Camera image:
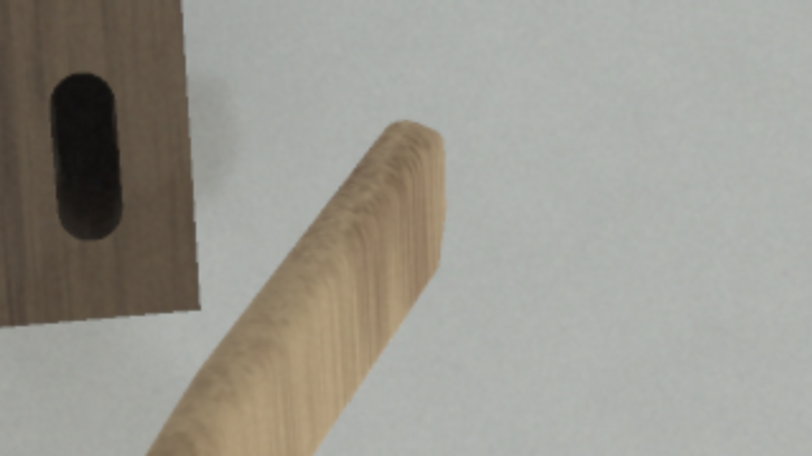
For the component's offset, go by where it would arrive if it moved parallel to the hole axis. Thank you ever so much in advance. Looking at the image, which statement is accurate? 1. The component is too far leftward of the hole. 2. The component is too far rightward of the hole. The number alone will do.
2

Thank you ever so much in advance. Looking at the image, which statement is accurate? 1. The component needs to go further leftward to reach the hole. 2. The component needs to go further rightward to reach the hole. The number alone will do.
1

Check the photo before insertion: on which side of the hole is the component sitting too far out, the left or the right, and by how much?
The right, 23.0 mm

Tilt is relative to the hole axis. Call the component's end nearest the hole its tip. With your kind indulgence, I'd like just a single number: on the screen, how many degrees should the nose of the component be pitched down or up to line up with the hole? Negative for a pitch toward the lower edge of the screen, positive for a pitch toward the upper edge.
-19°

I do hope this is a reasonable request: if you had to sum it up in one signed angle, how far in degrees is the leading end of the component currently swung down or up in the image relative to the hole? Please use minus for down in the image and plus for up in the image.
+19°

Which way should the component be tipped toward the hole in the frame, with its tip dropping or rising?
dropping

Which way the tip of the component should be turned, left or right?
It should be turned to the left.

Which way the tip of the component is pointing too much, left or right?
It points too much to the right.

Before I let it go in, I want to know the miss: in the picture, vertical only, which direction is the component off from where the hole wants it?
Up

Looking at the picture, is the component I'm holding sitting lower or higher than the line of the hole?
higher

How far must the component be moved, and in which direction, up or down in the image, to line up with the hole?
2.0 mm down
